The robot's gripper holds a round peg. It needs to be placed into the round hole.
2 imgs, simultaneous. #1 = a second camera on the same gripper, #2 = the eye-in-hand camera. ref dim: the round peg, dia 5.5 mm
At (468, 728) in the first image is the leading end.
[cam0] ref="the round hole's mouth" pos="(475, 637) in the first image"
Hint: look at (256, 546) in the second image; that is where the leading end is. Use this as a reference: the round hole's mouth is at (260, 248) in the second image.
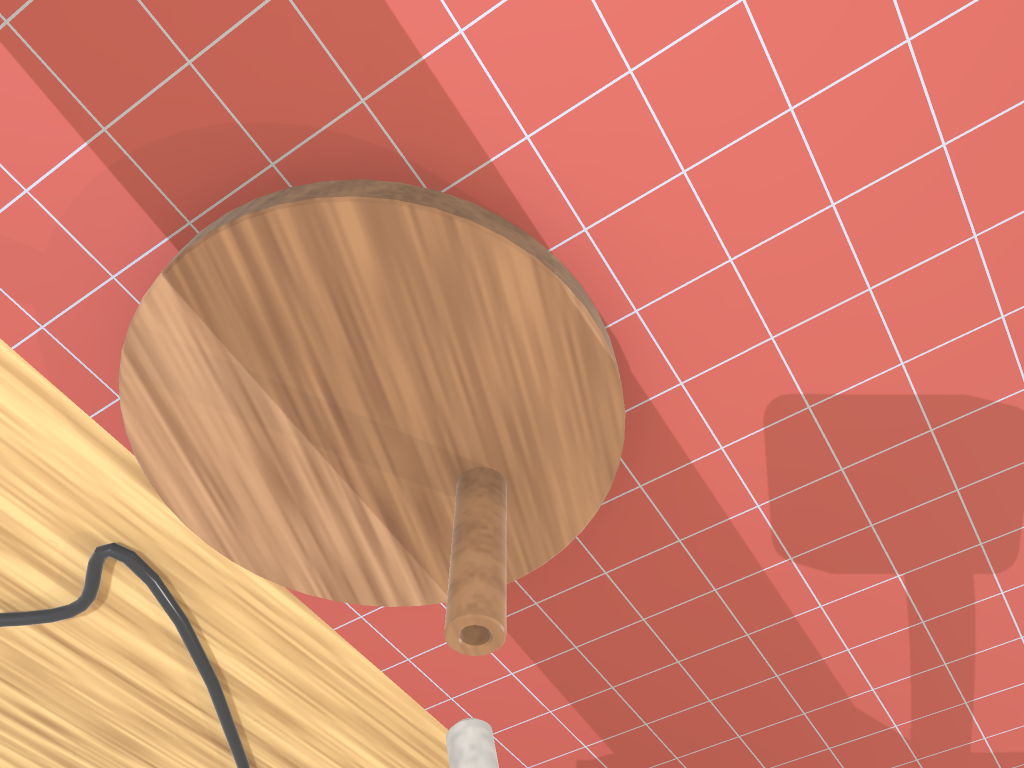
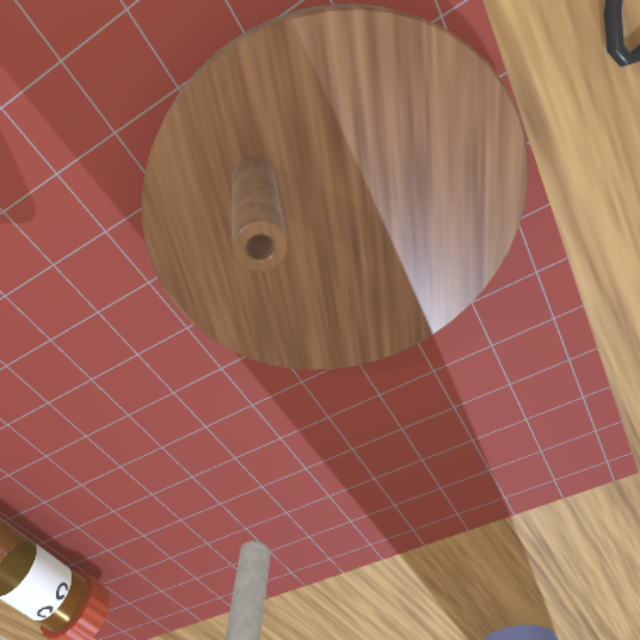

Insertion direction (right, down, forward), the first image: [0.00, -0.55, 0.84]
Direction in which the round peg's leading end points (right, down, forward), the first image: [-0.18, -0.50, 0.85]
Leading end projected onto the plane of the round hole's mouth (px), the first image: (479, 483)
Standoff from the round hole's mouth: 44.5 mm

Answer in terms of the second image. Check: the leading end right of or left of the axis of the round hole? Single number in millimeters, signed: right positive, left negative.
-4.5
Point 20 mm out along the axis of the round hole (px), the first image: (471, 732)

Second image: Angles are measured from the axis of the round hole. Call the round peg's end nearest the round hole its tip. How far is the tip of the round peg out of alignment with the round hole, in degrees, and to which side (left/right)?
10 degrees, right

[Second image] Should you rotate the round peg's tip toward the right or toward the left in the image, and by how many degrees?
Toward the left, 10°

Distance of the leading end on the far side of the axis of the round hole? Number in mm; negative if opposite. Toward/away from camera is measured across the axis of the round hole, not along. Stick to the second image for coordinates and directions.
+37.8

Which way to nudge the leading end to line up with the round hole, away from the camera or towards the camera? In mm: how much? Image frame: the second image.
Towards, 37.8 mm
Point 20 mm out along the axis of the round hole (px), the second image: (265, 298)
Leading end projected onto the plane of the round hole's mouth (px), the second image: (249, 383)
